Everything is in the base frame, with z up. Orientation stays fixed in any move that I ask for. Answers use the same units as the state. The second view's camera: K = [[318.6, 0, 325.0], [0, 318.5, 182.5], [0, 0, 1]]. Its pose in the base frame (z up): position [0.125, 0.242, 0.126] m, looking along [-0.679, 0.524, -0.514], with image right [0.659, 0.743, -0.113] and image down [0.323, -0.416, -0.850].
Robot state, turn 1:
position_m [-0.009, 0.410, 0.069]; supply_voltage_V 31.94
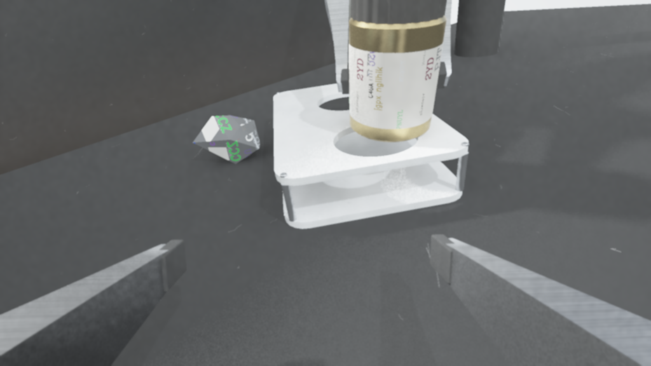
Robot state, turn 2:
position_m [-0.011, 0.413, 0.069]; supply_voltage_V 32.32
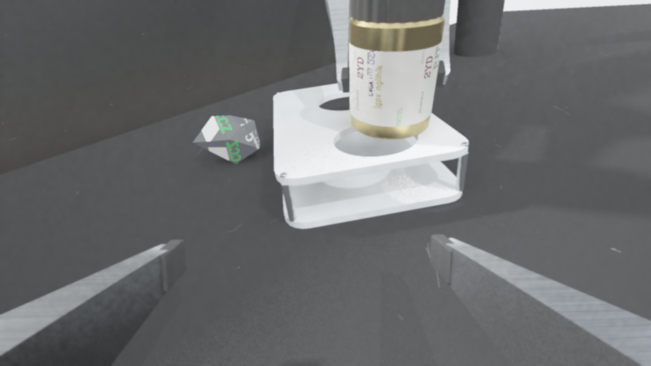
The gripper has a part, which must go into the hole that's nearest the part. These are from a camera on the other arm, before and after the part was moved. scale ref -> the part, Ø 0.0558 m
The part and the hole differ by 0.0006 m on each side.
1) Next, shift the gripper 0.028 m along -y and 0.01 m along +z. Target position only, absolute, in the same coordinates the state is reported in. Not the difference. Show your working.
Now at [-0.011, 0.413, 0.069]
Move by [0.000, -0.028, 0.010]
x: -0.011 + 0.000 = -0.011
y: 0.413 - 0.028 = 0.385
z: 0.069 + 0.010 = 0.079
Answer: [-0.011, 0.385, 0.079]
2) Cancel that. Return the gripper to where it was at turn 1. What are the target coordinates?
[-0.009, 0.410, 0.069]
